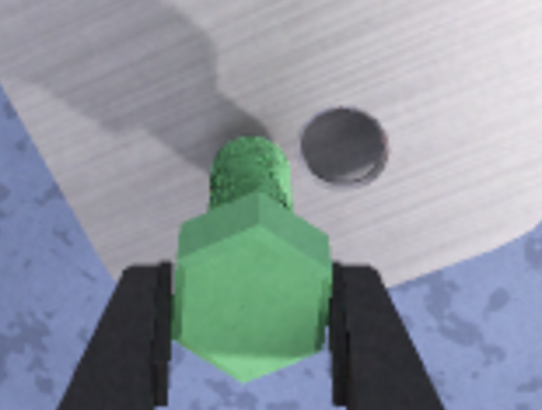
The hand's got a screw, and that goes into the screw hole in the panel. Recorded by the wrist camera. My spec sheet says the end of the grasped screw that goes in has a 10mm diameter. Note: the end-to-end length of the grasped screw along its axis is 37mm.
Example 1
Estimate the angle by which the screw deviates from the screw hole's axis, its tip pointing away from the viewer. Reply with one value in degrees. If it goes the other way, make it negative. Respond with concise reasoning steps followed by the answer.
If it were straight, the screw would be seen about 25° from end-on
It's seen about 22° from end-on
Its tail end leans 25 - 22 = 3° toward the viewer, so its tip points away from the viewer
Answer: +3
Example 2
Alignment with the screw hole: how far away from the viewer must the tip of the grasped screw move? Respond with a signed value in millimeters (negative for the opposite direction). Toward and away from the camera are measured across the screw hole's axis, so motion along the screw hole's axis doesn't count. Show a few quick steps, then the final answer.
Tip at [250, 172], screw hole at [342, 149]
Gap along the axis ≈ 3.9 mm
Pushed straight in, it lands at [252, 159]
Its miss has a component of 19.4 px away from the viewer
Scale that way ≈ 7.34 px/mm
Offset = 19.4 / 7.34 = 2.6 mm
Answer: -2.6
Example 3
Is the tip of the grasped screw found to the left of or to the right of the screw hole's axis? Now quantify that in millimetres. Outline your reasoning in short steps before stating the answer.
Tip at [250, 172], screw hole at [342, 149]
Gap along the axis ≈ 3.9 mm
Pushed straight in, it lands at [252, 159]
Its miss has a component of 87.6 px to the left
Scale that way ≈ 8.06 px/mm
Offset = 87.6 / 8.06 = 10.9 mm
Answer: Left, 10.9 mm
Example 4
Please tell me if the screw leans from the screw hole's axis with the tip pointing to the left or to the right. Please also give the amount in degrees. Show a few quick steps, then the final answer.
Tip at [250, 172]
30 mm back along its center line: [250, 280]
If it were straight, that would be at [229, 294]
The difference has a component of 20.1 px to the right
At about 9.56 px/mm, that's 20.1 / 9.56 = 2.1 mm
Its tail end leans asin(2.1 / 30) = 4° that way, so its tip points to the left
Answer: Left, 4°
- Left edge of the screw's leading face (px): [211, 169]
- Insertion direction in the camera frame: [0.11, -0.45, 0.88]
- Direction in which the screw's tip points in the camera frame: [0.04, -0.41, 0.91]
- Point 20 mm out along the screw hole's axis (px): [338, 223]
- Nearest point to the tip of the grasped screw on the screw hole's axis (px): [341, 162]
